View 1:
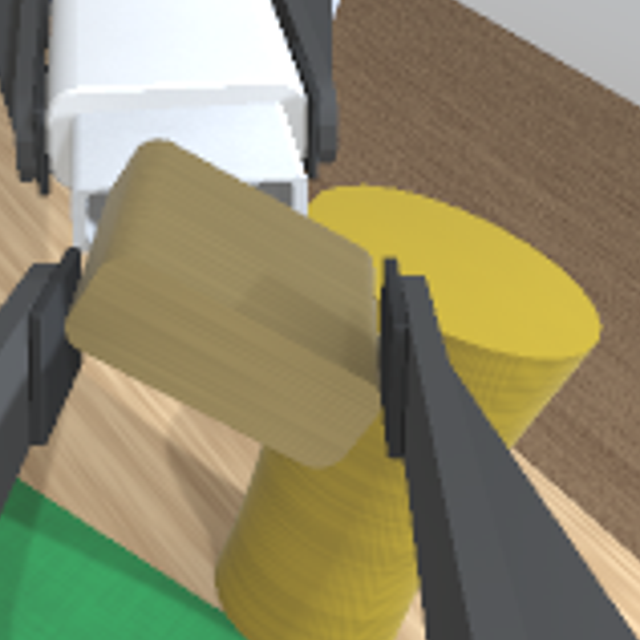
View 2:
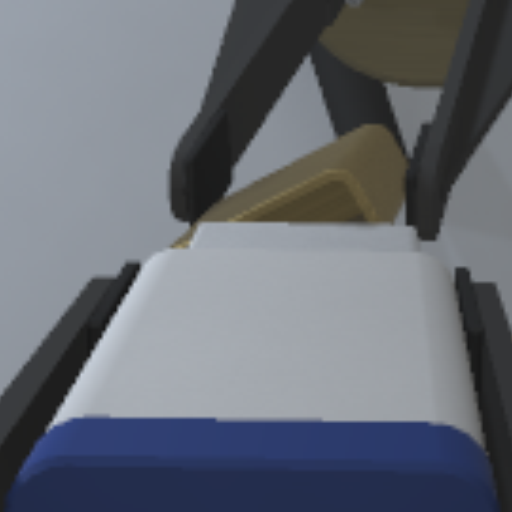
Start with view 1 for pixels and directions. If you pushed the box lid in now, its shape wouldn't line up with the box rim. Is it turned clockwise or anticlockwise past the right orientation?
It's turned clockwise past it.

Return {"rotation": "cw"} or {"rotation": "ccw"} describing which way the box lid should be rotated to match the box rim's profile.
{"rotation": "ccw"}

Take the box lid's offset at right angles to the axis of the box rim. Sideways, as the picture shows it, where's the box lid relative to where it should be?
Too far right

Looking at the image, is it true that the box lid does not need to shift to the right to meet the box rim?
Yes

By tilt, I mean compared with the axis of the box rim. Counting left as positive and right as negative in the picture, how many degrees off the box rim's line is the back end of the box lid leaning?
10°

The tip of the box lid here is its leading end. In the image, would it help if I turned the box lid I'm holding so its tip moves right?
No

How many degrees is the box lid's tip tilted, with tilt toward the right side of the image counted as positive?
10°

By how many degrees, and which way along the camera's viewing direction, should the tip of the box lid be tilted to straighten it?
3° toward the camera

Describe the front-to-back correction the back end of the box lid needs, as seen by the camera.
Leaning away from the camera

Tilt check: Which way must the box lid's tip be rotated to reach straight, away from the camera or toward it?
The tip must be rotated 3° toward the camera.

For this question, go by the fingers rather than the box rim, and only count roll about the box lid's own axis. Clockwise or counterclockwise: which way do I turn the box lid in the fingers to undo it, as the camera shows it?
counterclockwise

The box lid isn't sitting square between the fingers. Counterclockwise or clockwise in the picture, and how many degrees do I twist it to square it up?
Counterclockwise, 31°

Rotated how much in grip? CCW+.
-31°

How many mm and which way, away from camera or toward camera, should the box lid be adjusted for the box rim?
2.1 mm toward the camera.

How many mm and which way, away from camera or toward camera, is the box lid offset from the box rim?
2.1 mm away from the camera.
